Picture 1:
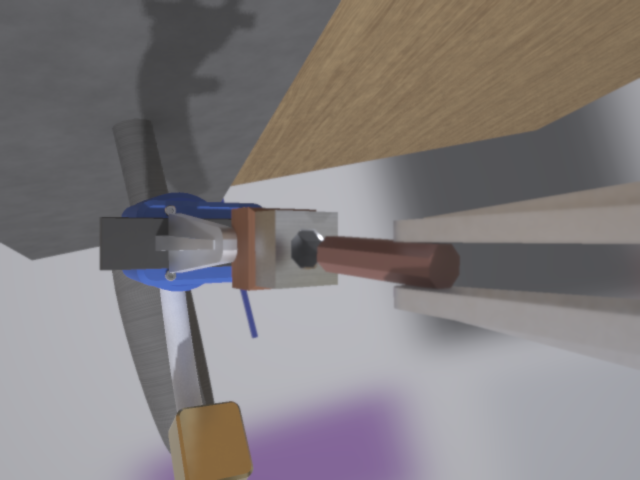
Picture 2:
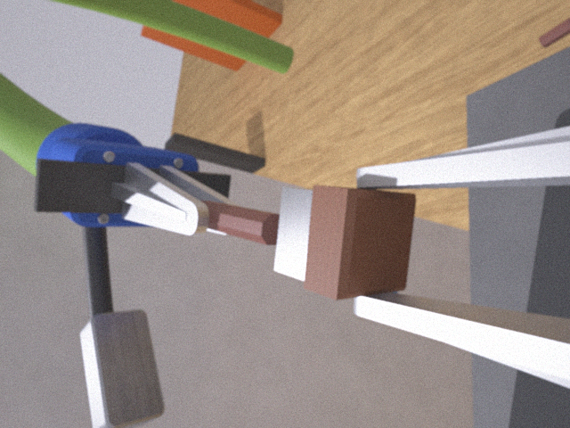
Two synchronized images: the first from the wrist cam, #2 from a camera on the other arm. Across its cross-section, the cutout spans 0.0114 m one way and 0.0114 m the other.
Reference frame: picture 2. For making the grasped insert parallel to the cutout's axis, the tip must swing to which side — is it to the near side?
Yes

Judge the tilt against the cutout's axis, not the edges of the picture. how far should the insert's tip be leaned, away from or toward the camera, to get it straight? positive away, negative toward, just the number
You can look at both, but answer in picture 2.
-3°

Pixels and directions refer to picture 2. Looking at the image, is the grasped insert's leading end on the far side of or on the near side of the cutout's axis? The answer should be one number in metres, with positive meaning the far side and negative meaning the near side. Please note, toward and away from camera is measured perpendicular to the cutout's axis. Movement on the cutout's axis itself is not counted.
0.000
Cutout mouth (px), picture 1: [308, 249]
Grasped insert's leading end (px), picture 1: [331, 253]
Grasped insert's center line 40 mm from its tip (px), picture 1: [443, 266]
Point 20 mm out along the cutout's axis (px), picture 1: [349, 250]
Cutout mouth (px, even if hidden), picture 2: [309, 228]
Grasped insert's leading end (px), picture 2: [273, 229]
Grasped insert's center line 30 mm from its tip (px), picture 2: [219, 217]
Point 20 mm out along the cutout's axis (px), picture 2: [267, 219]
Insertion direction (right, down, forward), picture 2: [0.63, 0.12, -0.77]
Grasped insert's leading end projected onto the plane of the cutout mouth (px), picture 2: [306, 237]
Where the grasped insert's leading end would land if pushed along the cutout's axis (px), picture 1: [300, 252]

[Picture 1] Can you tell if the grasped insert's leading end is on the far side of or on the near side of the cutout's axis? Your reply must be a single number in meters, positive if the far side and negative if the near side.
-0.003

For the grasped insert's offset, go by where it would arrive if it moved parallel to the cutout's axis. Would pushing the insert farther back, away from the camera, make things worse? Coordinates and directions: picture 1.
No

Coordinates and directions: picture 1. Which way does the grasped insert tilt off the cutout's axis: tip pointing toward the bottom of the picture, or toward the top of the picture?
Up
